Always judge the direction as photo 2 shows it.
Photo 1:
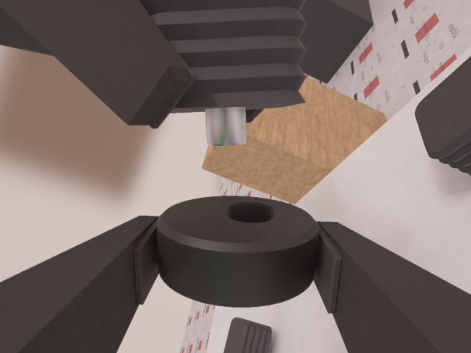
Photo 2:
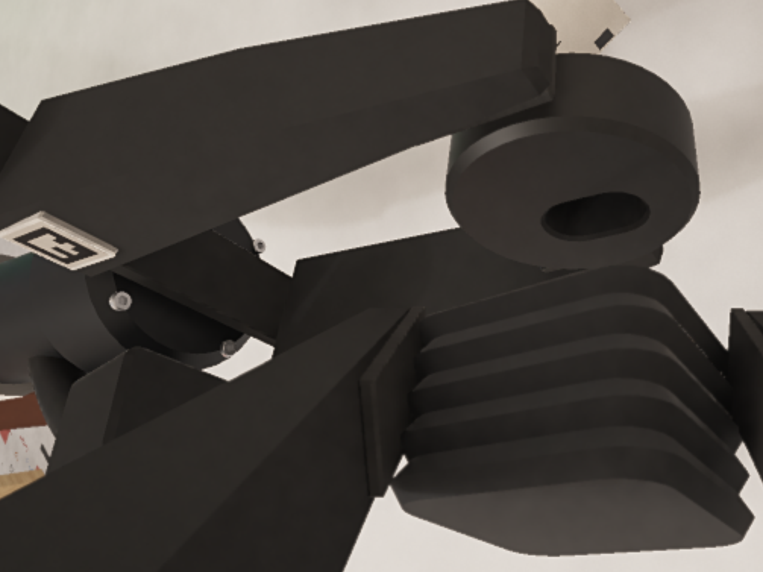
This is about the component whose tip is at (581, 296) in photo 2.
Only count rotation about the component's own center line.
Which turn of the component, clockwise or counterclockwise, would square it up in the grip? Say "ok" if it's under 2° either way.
clockwise
